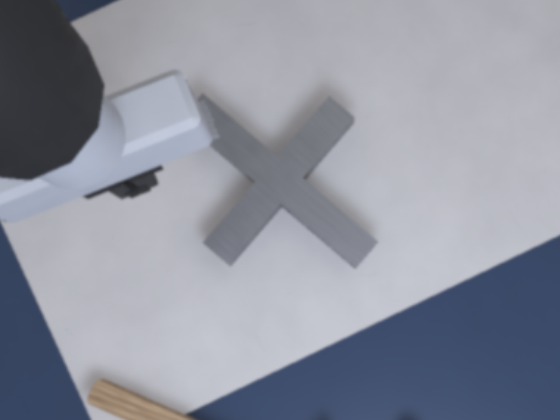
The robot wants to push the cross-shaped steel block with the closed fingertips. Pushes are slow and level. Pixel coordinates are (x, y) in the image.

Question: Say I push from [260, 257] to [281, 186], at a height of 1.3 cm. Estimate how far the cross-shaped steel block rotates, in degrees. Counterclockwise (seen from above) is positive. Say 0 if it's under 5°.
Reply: 0
